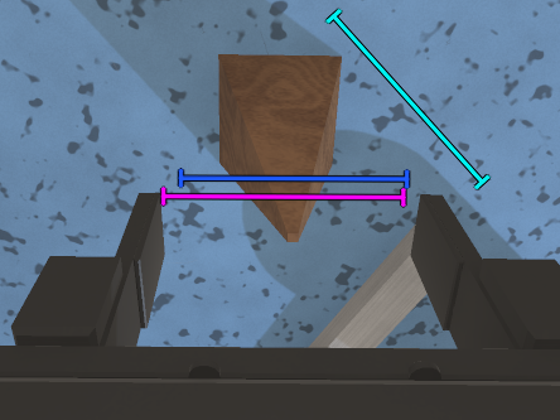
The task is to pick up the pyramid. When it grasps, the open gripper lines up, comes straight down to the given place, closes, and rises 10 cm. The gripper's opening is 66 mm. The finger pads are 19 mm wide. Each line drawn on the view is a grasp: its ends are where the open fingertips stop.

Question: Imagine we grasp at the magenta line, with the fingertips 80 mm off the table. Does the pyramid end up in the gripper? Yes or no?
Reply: Yes
